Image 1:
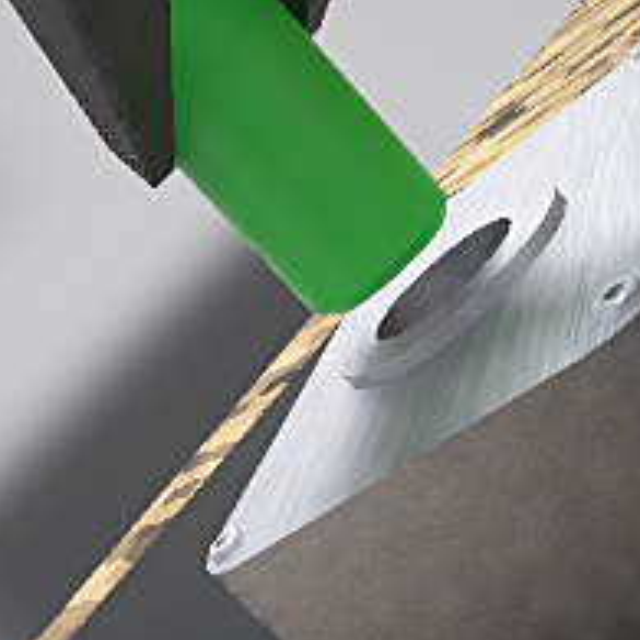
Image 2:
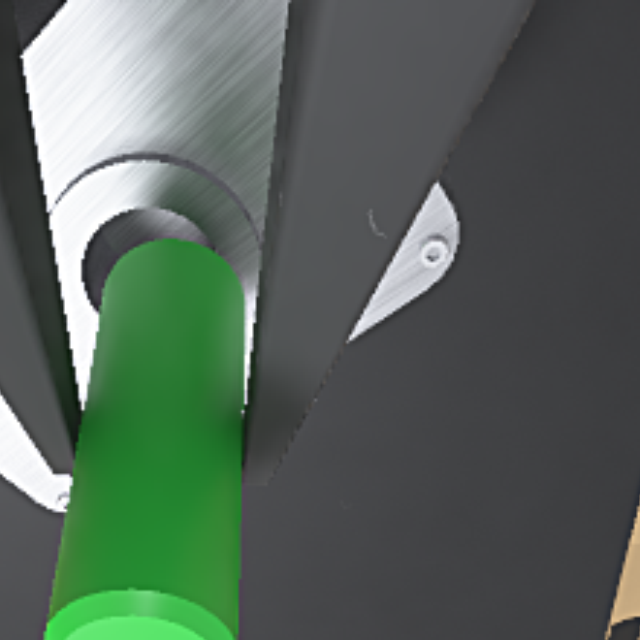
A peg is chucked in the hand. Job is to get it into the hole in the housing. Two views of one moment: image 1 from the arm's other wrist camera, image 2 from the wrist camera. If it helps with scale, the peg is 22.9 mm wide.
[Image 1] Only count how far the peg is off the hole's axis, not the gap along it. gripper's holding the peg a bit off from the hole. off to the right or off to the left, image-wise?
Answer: to the left
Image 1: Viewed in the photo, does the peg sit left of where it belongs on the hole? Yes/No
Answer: Yes
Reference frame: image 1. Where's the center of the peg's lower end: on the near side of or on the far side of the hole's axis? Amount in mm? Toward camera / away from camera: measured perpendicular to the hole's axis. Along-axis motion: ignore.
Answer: Near side, 1.8 mm
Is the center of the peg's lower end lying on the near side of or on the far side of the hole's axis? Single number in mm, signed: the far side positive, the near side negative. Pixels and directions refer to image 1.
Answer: -1.8
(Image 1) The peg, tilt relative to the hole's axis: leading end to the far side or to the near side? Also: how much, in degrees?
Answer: 0°
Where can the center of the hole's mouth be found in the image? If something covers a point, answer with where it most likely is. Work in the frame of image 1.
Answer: (441, 278)
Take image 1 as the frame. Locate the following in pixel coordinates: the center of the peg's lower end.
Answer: (389, 265)
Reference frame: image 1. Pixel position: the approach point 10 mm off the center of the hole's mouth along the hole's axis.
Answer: (391, 223)
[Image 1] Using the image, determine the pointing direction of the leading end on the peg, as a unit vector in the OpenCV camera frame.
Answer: [0.68, 0.71, 0.17]
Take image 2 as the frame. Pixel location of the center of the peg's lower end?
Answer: (174, 302)
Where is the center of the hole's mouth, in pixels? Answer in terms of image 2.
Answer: (151, 279)
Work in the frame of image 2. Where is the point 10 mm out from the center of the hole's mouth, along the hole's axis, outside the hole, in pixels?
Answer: (147, 316)
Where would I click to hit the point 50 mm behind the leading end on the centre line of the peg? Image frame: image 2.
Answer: (152, 530)
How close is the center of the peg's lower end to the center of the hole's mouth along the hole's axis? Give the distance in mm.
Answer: 6.4 mm
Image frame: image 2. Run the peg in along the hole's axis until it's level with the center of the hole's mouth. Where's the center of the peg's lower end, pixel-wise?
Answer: (177, 279)
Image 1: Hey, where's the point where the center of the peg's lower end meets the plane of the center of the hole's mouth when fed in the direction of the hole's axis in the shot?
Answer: (421, 300)
